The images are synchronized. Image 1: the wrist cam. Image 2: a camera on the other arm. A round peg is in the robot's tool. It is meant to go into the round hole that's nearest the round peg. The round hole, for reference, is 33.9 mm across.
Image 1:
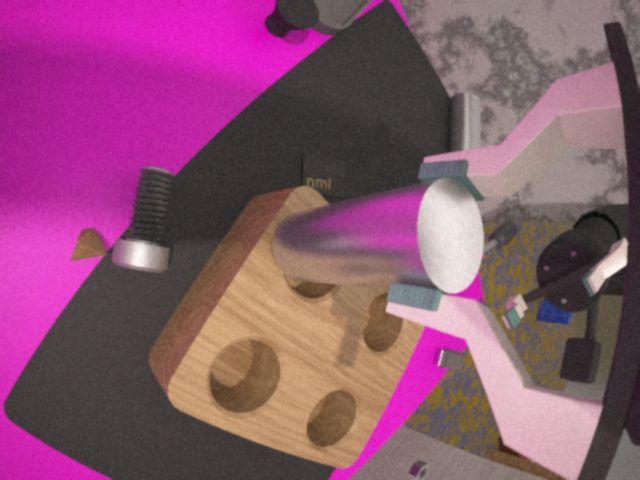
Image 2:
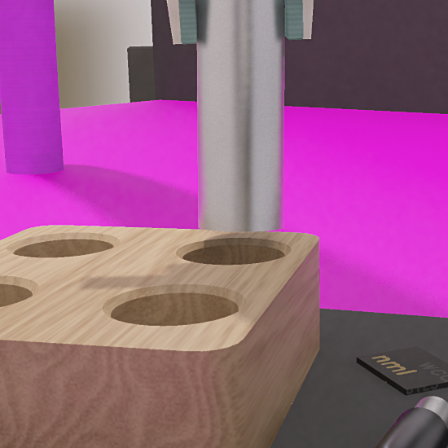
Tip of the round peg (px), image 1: (303, 246)
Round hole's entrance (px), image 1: (318, 262)
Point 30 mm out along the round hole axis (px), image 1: (365, 266)
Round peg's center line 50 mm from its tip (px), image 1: (386, 240)
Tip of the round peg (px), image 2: (241, 227)
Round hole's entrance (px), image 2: (233, 250)
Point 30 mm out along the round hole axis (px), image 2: (231, 159)
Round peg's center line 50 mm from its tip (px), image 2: (240, 78)
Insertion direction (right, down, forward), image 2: [0.02, 0.97, 0.23]
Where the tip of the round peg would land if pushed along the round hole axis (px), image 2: (241, 241)
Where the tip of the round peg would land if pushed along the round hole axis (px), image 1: (297, 245)
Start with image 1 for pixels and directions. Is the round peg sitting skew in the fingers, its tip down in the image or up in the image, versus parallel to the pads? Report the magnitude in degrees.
Down, 3°
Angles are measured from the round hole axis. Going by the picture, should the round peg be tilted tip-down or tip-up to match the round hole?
tip-up
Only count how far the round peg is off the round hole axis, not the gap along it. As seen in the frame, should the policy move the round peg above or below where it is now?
Below
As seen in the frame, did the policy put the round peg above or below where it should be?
Above
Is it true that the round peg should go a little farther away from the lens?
Yes
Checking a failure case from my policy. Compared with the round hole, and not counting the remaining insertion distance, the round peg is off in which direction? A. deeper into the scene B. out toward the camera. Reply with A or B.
B
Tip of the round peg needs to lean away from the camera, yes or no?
No
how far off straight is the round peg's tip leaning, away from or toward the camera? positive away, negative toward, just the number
+5°
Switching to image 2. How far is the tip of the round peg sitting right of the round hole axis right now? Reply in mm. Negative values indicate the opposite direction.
2.7
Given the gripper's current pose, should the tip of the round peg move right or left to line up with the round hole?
Left
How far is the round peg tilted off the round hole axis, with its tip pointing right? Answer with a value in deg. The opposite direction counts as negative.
-1
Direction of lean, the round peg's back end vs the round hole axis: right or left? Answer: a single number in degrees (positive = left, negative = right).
-1
